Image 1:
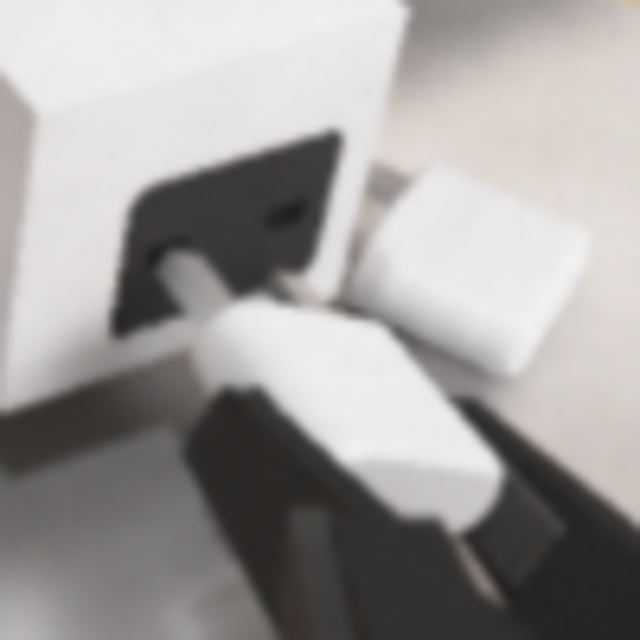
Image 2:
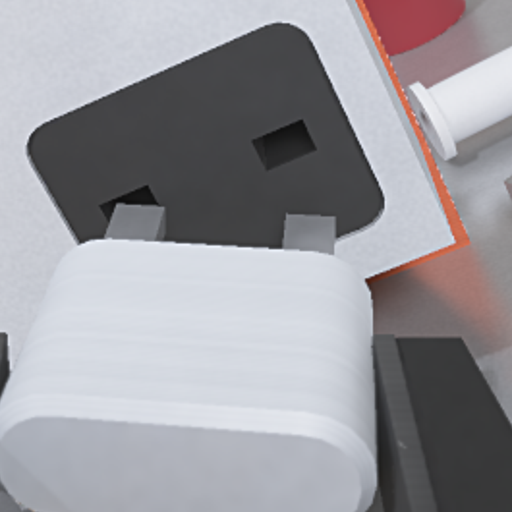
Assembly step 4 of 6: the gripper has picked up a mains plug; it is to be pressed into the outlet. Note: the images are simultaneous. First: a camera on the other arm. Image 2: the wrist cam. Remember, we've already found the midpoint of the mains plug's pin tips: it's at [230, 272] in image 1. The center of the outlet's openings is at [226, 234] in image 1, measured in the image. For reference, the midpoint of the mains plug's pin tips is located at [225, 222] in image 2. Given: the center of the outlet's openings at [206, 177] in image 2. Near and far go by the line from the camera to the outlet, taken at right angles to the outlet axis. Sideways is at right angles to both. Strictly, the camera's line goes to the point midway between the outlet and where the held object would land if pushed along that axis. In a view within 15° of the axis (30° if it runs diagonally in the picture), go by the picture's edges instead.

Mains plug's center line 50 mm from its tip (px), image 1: [406, 495]
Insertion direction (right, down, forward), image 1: [-0.49, -0.57, 0.66]
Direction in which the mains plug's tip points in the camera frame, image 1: [-0.41, -0.55, 0.72]
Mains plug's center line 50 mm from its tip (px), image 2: [176, 475]
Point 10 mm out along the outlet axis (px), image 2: [206, 214]
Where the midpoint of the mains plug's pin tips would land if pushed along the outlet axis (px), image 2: [224, 212]
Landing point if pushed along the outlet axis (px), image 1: [221, 262]

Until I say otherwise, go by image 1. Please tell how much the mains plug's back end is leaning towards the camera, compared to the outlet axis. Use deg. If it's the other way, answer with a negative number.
6

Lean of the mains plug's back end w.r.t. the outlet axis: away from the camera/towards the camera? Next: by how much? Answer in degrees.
Towards, 6 deg

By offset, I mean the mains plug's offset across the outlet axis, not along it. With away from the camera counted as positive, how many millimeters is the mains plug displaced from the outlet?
4 mm

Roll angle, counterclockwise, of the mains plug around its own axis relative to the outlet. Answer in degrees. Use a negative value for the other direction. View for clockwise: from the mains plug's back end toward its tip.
-26

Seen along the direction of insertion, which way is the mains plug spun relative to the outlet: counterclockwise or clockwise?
It's spun clockwise.

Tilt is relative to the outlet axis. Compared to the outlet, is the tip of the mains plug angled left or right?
Right.

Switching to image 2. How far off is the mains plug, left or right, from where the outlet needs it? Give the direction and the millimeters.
2 mm right
